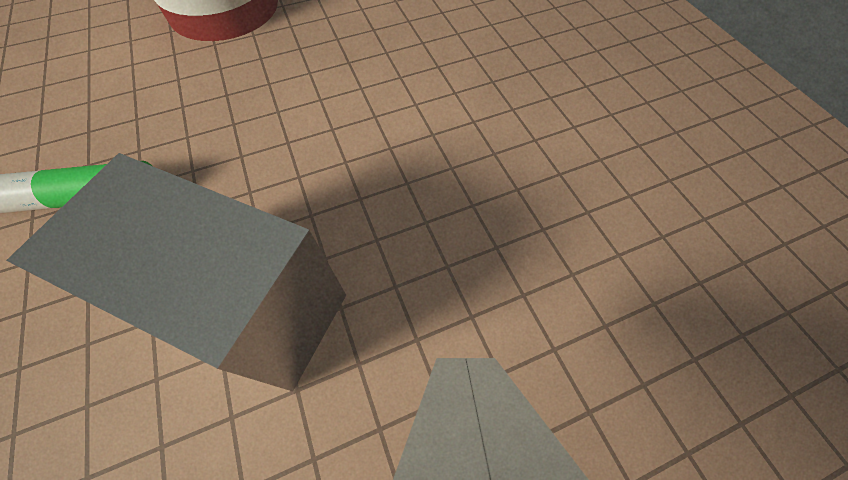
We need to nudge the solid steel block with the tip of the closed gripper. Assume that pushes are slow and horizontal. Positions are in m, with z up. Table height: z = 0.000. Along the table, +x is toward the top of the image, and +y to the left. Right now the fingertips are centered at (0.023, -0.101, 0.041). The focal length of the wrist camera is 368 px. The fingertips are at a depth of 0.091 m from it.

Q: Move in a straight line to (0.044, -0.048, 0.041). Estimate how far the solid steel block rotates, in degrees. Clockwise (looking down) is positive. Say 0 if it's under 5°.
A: 0

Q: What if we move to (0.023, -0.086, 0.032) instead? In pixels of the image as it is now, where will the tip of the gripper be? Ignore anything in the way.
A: (404, 379)

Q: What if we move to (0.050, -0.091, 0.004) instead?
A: (421, 312)

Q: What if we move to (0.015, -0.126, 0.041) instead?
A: (570, 412)

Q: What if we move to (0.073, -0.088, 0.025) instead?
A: (413, 230)
